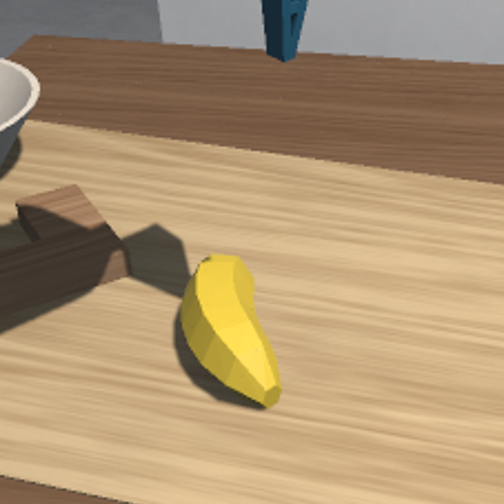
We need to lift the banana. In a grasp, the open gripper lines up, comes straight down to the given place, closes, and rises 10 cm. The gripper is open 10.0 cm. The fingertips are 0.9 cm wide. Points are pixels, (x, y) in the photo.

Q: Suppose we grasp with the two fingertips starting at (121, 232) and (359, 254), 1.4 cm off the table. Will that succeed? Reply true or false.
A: false
